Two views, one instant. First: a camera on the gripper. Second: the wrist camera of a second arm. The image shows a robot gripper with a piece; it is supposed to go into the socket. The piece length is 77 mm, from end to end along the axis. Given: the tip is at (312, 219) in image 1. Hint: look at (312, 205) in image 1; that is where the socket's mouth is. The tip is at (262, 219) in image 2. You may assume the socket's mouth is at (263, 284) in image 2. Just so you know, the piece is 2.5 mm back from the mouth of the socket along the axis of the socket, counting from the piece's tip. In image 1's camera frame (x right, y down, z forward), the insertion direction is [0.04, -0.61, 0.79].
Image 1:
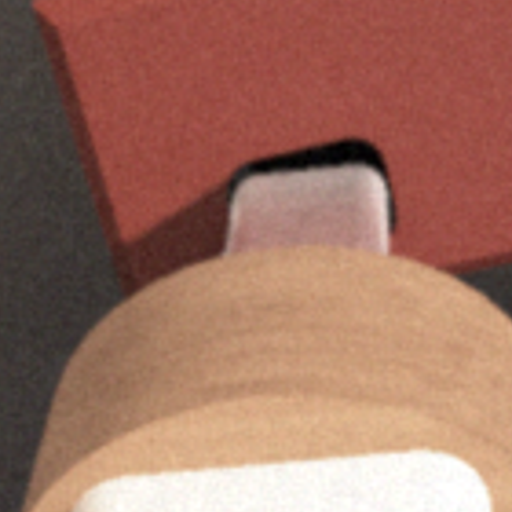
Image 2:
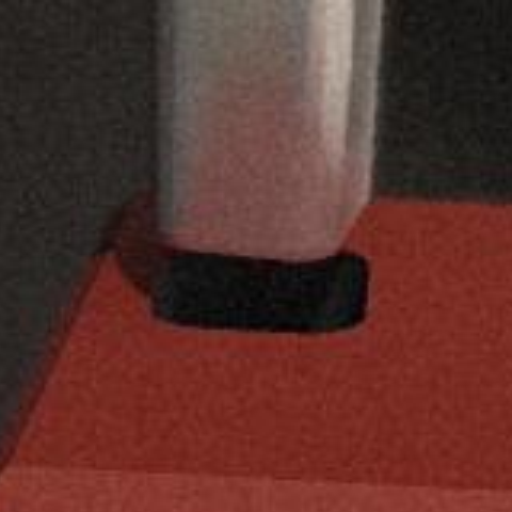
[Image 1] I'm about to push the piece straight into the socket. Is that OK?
Not yet. Roll the piece 7 degrees anticlockwise, as seen from its rear end. Then guide it straight in.
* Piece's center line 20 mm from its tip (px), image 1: (303, 340)
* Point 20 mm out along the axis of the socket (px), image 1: (305, 327)
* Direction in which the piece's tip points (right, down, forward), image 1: [0.04, -0.59, 0.80]
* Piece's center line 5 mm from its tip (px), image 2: (267, 81)
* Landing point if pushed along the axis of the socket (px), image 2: (261, 284)
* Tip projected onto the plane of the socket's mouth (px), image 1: (312, 205)
